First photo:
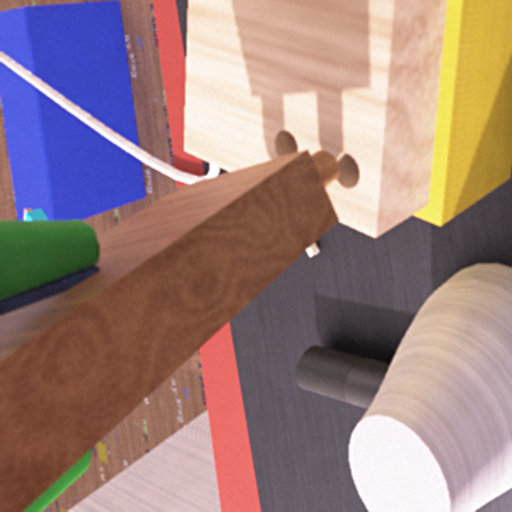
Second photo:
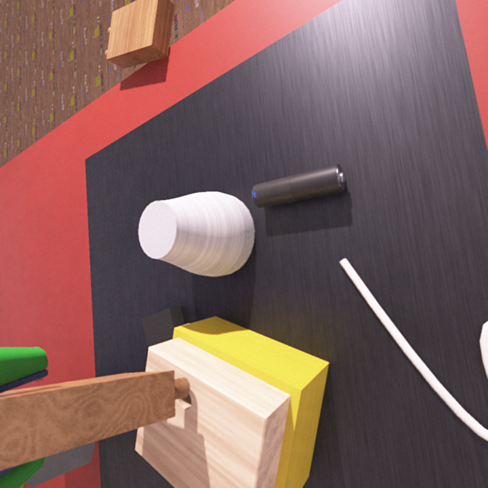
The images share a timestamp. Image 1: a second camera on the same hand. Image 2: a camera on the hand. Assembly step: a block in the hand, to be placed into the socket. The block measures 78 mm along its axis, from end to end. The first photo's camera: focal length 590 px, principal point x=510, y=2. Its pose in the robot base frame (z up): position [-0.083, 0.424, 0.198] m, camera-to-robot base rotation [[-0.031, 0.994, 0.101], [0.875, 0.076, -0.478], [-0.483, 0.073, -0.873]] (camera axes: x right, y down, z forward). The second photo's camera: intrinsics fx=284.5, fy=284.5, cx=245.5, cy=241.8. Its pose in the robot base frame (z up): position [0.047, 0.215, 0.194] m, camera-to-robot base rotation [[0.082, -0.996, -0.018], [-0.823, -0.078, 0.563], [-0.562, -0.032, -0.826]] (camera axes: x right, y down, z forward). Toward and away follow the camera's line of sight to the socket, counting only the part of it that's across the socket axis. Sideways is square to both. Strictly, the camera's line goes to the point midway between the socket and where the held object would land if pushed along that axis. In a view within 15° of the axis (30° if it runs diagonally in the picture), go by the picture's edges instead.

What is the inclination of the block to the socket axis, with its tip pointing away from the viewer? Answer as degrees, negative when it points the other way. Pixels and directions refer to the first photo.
3.9

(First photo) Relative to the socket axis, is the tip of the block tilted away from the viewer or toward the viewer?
Away

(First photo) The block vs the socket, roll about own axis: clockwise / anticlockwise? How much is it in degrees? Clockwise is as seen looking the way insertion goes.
Anticlockwise, 26.6°

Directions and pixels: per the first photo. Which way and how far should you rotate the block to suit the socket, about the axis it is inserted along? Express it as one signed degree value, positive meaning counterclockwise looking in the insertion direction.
-26.6°

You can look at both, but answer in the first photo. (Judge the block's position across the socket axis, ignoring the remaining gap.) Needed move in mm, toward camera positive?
5.1 mm

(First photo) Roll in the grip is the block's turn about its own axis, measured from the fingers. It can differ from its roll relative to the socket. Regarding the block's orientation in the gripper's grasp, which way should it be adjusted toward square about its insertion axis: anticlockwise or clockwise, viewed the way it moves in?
Clockwise

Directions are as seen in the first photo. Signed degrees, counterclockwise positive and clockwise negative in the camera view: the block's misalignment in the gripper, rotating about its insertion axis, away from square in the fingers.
24.9°

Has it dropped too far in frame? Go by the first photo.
Yes

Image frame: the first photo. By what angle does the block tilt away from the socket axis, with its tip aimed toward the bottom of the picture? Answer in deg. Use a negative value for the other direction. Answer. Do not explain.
-11.4

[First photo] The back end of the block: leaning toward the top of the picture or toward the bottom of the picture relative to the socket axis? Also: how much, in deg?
Down, 11.4°

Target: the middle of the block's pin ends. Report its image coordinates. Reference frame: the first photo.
x=295, y=173

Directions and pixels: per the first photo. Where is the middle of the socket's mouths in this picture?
x=315, y=158

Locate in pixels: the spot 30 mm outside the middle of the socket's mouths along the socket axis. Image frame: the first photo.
x=198, y=204

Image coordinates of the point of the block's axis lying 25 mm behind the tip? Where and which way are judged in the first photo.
x=212, y=233

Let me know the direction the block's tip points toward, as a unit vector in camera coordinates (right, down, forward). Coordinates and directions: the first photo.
[0.35, -0.23, 0.91]

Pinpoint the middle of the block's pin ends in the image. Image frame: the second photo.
x=171, y=387

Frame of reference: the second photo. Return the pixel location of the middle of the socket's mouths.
x=170, y=389

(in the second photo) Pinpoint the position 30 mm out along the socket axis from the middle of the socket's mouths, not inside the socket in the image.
x=110, y=419

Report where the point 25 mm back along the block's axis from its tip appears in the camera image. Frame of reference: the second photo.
x=119, y=398

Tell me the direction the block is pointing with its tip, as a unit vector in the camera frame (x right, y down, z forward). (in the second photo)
[0.66, 0.19, 0.73]

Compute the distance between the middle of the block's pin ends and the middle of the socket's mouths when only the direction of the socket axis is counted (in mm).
2.6 mm

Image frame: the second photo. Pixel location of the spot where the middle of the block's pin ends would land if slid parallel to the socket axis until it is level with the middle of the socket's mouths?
x=176, y=384

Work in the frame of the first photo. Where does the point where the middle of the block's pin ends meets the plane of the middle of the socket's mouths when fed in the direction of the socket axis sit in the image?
x=304, y=169

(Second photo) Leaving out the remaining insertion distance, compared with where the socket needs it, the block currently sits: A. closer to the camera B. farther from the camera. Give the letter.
A

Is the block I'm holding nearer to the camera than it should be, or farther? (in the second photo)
It's nearer than it should be.
